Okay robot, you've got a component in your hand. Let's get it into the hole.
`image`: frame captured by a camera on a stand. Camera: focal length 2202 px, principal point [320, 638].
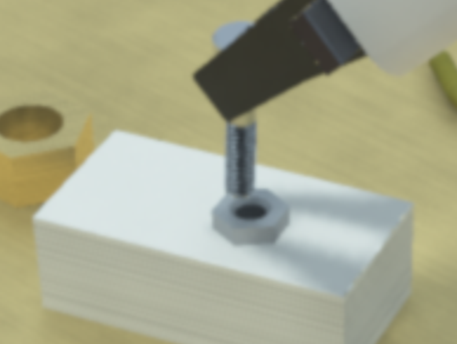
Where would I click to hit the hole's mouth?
[250, 208]

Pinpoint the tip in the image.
[239, 190]

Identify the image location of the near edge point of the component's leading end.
[240, 198]

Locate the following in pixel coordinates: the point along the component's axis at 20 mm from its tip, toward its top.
[241, 122]

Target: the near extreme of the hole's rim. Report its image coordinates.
[250, 217]

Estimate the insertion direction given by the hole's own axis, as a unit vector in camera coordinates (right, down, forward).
[0.00, 0.71, 0.70]

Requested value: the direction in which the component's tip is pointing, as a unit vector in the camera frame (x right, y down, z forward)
[-0.04, 0.70, 0.71]

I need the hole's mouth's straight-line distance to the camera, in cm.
58.3 cm

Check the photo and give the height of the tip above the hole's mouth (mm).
6 mm

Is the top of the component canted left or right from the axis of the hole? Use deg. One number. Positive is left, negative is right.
-3

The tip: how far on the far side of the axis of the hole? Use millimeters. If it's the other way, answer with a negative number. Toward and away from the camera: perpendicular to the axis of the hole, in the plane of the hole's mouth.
-2

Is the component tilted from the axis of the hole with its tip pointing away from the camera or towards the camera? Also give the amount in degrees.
away, 1 deg

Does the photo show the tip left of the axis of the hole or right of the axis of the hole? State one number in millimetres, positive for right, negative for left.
-3
